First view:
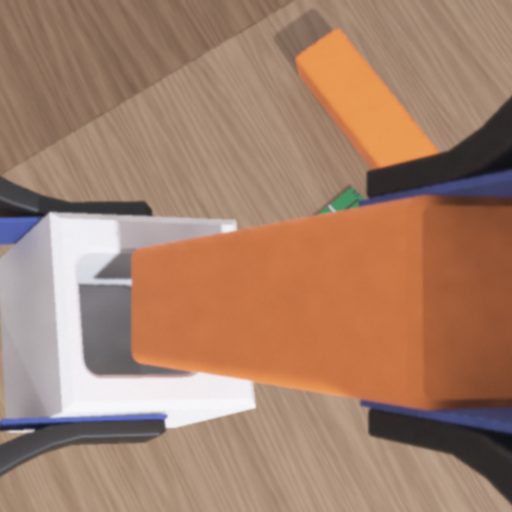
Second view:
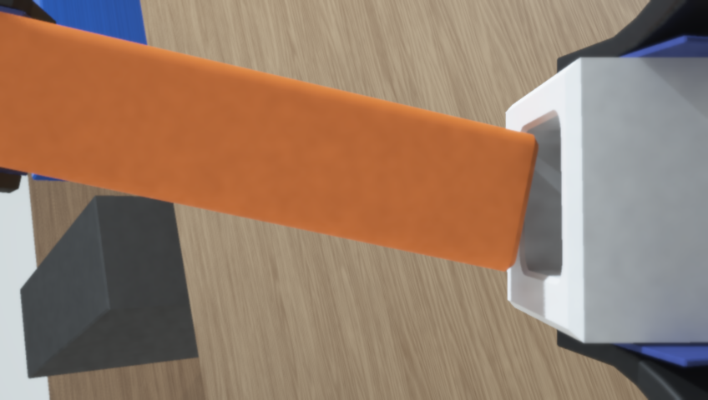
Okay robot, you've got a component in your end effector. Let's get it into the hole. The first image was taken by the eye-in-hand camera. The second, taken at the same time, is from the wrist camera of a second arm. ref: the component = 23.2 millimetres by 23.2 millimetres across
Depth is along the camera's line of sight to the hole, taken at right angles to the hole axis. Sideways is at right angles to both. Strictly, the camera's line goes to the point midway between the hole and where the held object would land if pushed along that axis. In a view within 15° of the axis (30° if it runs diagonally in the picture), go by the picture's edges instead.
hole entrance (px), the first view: [139, 312]
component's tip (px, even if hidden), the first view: [184, 305]
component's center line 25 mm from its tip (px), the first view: [233, 304]
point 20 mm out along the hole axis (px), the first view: [183, 290]
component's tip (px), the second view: [506, 204]
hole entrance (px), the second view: [537, 198]
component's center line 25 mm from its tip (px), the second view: [370, 175]
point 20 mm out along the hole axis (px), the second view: [417, 199]
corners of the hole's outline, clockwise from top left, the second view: [519, 132], [559, 111], [561, 280], [520, 269]
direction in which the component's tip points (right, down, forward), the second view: [0.97, 0.21, 0.11]
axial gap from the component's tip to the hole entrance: 3 mm
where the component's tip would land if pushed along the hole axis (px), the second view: [525, 204]
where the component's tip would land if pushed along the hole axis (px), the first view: [177, 308]

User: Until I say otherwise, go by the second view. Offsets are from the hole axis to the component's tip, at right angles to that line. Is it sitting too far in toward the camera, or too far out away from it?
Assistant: Too far out away from it

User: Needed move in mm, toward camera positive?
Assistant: 8 mm

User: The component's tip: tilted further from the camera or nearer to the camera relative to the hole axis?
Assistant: further

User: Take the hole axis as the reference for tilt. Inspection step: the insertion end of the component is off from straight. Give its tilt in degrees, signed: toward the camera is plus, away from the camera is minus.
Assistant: -5.9°

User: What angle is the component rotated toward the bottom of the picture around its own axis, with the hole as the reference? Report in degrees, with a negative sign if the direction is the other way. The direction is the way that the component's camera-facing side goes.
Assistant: 0.0
